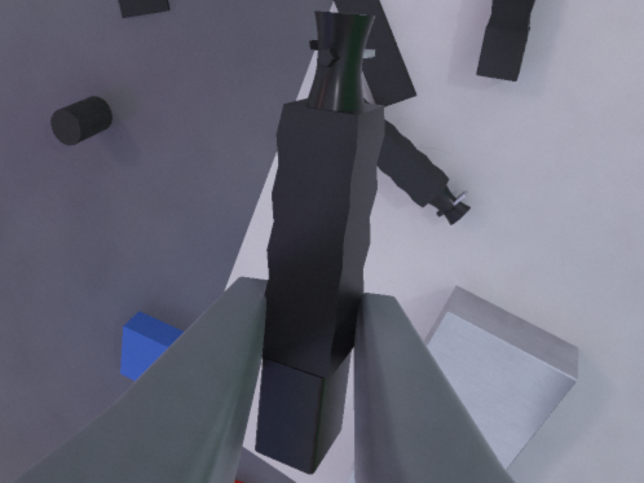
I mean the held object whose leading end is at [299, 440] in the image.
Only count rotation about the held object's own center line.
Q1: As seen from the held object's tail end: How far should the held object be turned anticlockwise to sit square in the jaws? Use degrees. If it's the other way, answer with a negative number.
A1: 20

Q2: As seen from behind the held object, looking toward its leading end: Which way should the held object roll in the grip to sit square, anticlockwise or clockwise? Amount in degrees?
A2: anticlockwise, 20 degrees

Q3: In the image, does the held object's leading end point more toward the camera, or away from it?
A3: away
